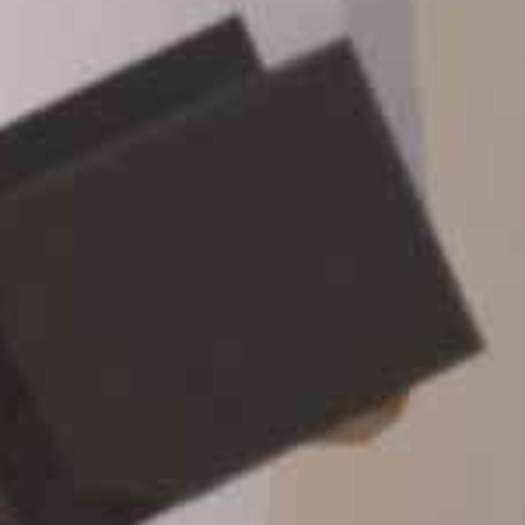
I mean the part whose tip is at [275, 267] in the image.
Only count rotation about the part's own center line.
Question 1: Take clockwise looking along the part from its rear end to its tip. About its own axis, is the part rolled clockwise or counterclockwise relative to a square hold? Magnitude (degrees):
clockwise, 25°
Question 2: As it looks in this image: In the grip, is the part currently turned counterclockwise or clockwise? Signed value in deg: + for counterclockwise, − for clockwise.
25
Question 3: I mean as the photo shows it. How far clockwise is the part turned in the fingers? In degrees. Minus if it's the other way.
-25
